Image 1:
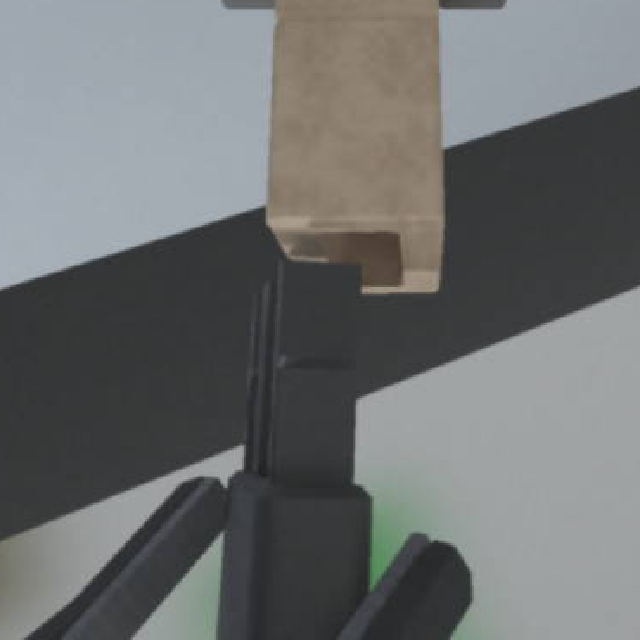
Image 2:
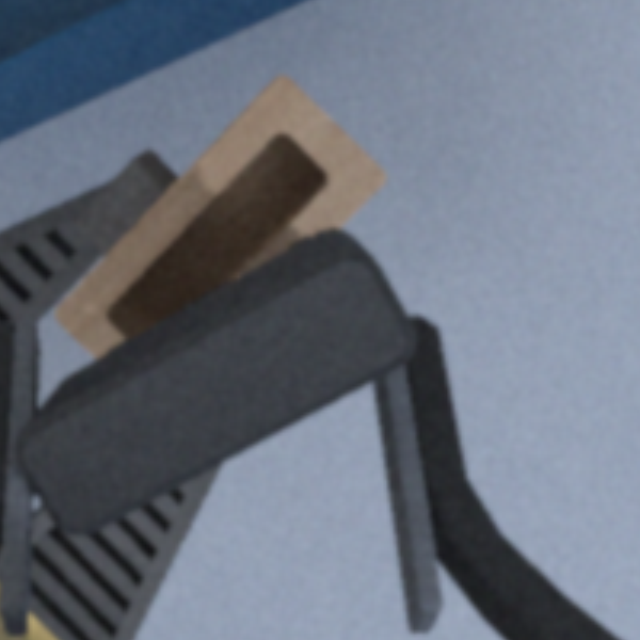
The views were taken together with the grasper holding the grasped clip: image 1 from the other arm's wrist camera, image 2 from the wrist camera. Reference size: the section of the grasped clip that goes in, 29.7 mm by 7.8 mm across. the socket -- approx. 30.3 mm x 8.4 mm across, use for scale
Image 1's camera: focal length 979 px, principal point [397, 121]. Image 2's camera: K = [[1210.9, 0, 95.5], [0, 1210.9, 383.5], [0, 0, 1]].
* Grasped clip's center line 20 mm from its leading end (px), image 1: [292, 475]
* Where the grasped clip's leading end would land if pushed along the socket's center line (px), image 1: [303, 254]
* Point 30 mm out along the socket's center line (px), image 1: [364, 548]
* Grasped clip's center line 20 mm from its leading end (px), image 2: [217, 350]
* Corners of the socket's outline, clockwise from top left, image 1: [315, 232], [398, 231], [404, 286], [340, 287]
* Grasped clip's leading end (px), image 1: [302, 280]
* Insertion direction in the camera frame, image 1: [-0.01, -0.94, 0.34]
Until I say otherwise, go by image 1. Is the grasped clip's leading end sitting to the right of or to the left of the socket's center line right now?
Left
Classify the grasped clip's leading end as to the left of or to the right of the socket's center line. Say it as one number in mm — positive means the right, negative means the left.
-7.0
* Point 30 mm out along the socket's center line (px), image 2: [185, 279]
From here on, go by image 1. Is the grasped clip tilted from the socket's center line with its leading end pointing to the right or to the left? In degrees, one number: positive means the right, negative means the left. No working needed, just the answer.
1.6
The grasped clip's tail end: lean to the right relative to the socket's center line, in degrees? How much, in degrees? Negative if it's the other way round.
-1.6
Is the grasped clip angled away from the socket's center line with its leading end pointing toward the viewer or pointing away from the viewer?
Toward
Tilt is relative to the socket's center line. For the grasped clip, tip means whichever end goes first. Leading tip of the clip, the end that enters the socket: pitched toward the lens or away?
Toward the lens
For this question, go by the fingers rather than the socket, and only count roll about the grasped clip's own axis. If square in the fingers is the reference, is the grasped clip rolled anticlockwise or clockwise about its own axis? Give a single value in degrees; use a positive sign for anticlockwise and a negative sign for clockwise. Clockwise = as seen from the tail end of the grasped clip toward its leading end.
29.7
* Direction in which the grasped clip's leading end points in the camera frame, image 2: [0.13, -0.19, 0.97]
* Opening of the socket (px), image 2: [214, 249]
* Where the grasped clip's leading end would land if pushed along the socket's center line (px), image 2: [225, 317]
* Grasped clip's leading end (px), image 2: [223, 321]
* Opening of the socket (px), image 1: [365, 262]
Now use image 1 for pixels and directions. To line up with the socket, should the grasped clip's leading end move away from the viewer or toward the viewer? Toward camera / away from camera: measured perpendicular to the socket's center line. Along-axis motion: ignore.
Away
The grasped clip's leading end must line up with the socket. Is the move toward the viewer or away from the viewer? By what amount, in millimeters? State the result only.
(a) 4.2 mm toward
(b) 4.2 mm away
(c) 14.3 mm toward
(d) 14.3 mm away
b
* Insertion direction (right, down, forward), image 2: [0.18, -0.20, 0.96]
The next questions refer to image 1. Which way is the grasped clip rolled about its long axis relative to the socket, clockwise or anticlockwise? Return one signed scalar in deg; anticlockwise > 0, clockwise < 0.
-15.5
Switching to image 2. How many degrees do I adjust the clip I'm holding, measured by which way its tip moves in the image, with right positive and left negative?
3.0°
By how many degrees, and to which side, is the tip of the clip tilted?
3.0° to the left
